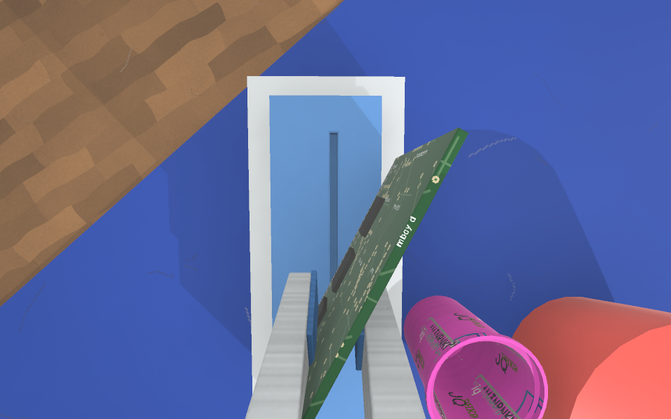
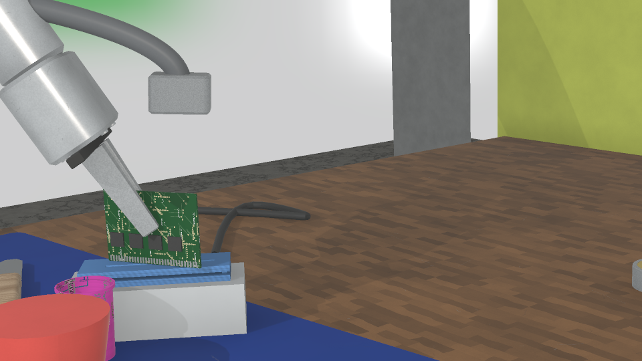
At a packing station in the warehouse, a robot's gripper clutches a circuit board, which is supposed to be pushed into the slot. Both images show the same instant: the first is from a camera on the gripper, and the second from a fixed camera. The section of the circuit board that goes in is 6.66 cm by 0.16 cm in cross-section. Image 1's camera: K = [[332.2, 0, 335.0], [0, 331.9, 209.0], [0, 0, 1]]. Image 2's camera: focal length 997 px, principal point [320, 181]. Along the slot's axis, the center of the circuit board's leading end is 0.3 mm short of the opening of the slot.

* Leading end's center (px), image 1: [341, 266]
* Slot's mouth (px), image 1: [333, 254]
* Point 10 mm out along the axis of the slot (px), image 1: [334, 262]
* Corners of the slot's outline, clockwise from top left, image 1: [329, 135], [337, 135], [337, 368], [329, 368]
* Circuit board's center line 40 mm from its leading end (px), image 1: [346, 326]
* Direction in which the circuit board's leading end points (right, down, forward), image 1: [0.00, -0.06, 1.00]
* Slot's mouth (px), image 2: [160, 263]
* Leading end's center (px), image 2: [154, 264]
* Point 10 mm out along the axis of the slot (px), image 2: [159, 247]
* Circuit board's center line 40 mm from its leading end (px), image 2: [149, 201]
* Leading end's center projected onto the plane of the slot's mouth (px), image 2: [154, 264]
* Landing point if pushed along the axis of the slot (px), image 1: [341, 266]
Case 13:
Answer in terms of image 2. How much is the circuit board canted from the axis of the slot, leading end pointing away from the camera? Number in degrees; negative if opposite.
-1
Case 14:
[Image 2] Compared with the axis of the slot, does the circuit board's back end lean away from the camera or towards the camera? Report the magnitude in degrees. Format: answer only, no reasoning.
Away, 1 degree
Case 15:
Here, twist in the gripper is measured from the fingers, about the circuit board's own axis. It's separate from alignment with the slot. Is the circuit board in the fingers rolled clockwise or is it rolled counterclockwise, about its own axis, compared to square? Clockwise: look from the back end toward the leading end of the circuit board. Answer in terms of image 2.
Clockwise
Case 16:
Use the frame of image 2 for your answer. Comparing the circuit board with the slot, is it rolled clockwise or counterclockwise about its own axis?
Clockwise
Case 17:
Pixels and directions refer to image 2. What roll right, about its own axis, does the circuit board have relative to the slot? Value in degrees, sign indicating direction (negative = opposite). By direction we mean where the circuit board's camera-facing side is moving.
-27
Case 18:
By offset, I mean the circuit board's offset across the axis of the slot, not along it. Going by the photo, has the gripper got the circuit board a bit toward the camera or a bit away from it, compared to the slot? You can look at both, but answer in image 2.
A bit toward the camera, 1.9 mm.
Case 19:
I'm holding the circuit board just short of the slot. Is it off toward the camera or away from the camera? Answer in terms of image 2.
It's off toward the camera.
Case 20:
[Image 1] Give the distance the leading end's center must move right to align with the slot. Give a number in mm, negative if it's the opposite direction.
-2.3
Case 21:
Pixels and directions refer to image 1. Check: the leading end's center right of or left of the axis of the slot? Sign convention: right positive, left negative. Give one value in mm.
+2.3
